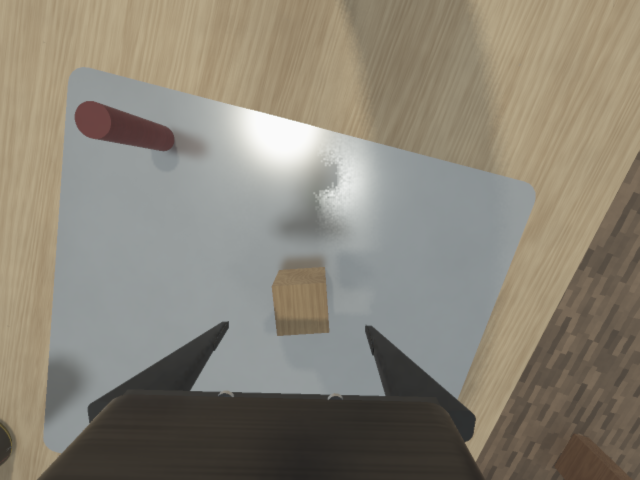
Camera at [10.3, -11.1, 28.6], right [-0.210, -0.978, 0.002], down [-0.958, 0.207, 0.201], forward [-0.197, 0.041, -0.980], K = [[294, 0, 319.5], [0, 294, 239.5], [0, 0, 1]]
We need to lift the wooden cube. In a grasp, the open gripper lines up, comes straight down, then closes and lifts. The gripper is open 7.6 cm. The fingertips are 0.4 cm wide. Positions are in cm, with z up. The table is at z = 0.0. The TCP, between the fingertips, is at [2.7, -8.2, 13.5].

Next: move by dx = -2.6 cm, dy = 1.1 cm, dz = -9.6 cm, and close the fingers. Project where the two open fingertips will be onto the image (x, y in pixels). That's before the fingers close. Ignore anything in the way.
[257, 301] and [342, 303]

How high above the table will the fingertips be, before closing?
3.9 cm

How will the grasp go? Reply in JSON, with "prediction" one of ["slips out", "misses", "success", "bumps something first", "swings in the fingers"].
{"prediction": "success"}

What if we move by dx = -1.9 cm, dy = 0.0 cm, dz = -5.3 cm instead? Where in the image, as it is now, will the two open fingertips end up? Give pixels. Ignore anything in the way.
[257, 312] and [358, 315]

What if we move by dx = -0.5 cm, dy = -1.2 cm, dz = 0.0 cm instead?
[251, 327] and [386, 331]
